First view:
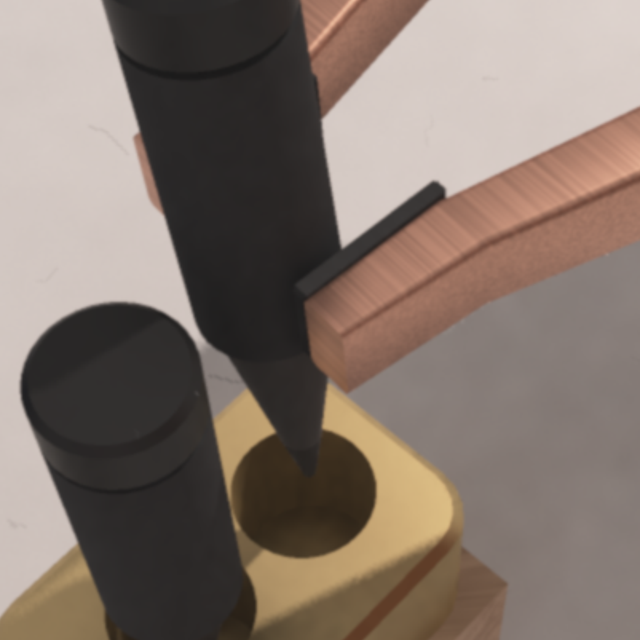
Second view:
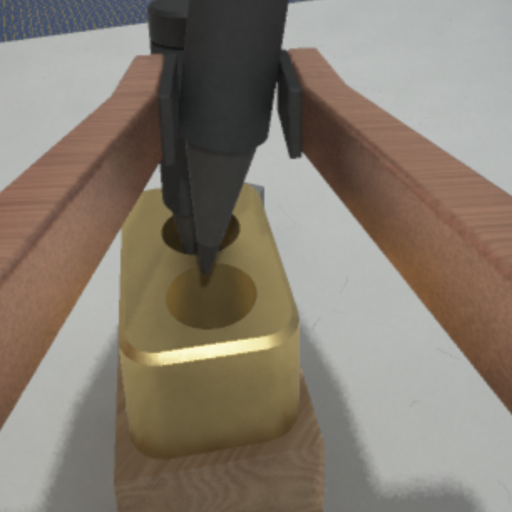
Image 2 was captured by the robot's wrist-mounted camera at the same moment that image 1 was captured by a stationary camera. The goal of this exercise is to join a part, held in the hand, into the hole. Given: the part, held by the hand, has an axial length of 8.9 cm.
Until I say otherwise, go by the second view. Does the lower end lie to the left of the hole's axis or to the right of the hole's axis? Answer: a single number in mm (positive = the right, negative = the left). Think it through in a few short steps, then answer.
Lower end at (205, 271), hole at (211, 294)
Gap along the axis ≈ 6.9 mm
Pushed straight in, it lands at (206, 296)
Its miss has a component of 4.9 px to the left
Scale that way ≈ 4.39 px/mm
Offset = 4.9 / 4.39 = 1.1 mm
Answer: -1.1

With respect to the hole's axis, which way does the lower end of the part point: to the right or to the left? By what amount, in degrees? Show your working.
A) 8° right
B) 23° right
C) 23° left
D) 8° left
Lower end at (205, 271)
50 mm back along its center line: (230, 67)
If it were straight, that would be at (193, 65)
The difference has a component of 36.9 px to the right
At about 5.06 px/mm, that's 36.9 / 5.06 = 7.3 mm
Its back end leans asin(7.3 / 50) = 8° that way, so its lower end points to the left
Answer: D

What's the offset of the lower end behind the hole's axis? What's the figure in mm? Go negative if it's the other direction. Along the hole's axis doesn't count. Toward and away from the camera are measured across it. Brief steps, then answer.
The second view: lower end at (205, 271), hole at (211, 294)
The first view: lower end at (309, 471), hole at (303, 491)
Let g be the gap along the axis, d the offset away from the second view's camera, and s the offset to the right in the second view
s ≈ -1.1 mm
In the second view it looks 4.7 mm out along the axis: 0.75 g + 0.66 d = 4.7
In the first view it looks 2.6 mm out along the axis: 0.45 g - 0.53 d + 0.71 s = 2.6
Solving: g = 6.8 mm, d = -0.6 mm
Answer: -0.6

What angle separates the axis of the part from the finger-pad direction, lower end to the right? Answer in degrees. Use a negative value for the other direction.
-8

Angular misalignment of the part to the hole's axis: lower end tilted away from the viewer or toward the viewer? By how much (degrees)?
Away, 1°
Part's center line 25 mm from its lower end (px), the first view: (284, 359)
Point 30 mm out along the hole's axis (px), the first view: (291, 384)
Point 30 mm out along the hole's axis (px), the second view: (205, 180)
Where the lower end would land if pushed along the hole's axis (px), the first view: (311, 493)
